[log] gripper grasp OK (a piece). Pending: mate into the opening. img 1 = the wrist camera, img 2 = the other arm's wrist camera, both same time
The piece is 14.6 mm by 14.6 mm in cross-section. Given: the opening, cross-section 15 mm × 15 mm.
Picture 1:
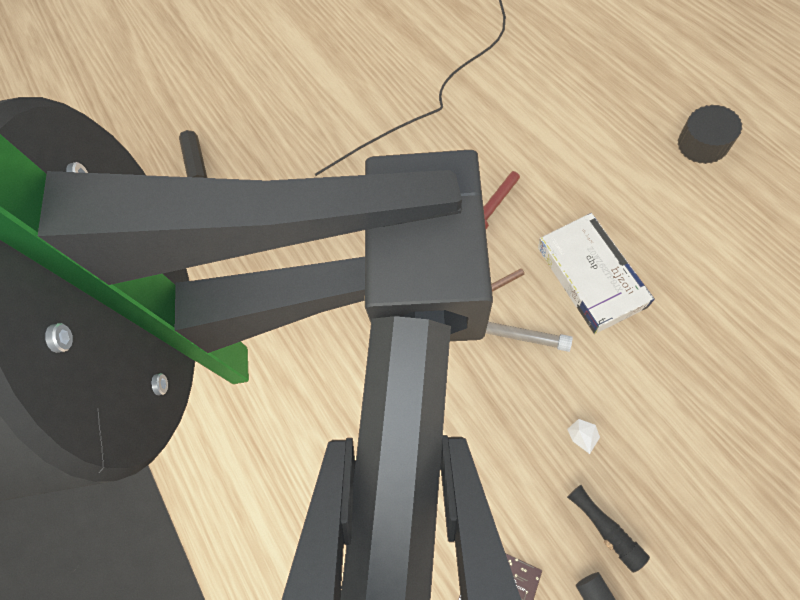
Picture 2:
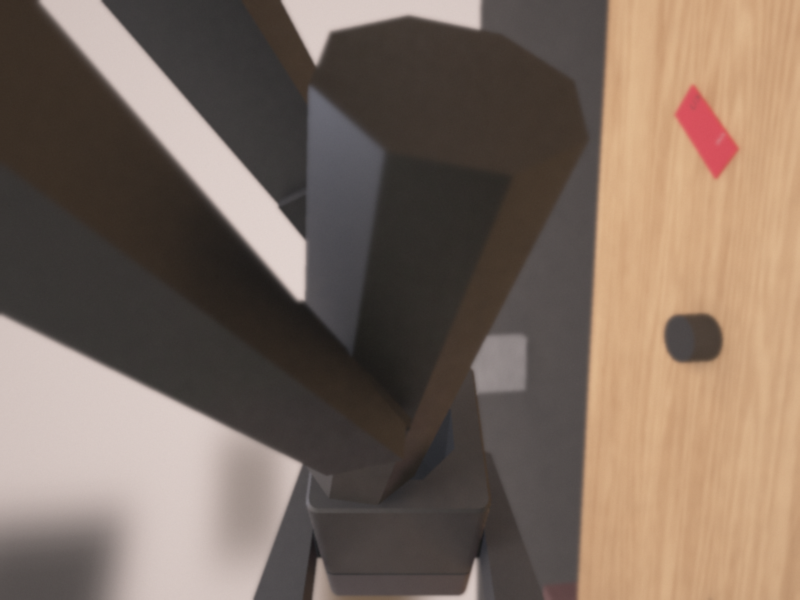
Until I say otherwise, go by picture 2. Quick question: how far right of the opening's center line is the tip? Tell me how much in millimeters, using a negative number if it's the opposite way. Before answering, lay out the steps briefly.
Tip at (361, 445), opening at (398, 428)
Gap along the axis ≈ 1.7 mm
Pushed straight in, it lands at (362, 451)
Its miss has a component of 37.4 px left
Scale that way ≈ 7.34 px/mm
Offset = 37.4 / 7.34 = 5.1 mm
=> -5.1
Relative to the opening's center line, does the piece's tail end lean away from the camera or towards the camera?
towards
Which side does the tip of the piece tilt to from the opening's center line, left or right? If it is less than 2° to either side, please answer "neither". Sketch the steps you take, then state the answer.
Tip at (361, 445)
50 mm back along its center line: (450, 93)
If it were straight, that would be at (321, 35)
The difference has a component of 122.3 px right
At about 16.77 px/mm, that's 122.3 / 16.77 = 7.3 mm
Its tail end leans asin(7.3 / 50) = 8° that way, so its tip points left
=> left
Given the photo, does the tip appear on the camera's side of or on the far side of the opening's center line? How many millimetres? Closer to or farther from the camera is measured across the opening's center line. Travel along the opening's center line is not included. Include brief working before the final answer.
Picture 2: tip at (361, 445), opening at (398, 428)
Picture 1: tip at (410, 325), opening at (429, 324)
Let g be the gap along the axis, d the offset away from picture 2's camera, and s the offset to the right in picture 2
s ≈ -5.1 mm
In picture 2 it looks -2.1 mm out along the axis: 0.53 g + 0.85 d + 0.06 s = -2.1
In picture 1 it looks 0.0 mm out along the axis: 0.94 g - 0.02 d + 0.34 s = 0.0
Solving: g = 1.8 mm, d = -3.2 mm
=> 3.2 mm to the camera's side
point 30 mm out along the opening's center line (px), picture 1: (437, 485)
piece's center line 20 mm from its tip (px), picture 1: (400, 434)
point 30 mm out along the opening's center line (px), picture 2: (398, 262)
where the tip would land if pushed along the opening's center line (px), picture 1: (410, 317)
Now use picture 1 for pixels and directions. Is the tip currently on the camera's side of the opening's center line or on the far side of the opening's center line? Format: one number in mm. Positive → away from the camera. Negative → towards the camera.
-4.8
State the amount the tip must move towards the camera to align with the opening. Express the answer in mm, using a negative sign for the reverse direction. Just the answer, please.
-4.8
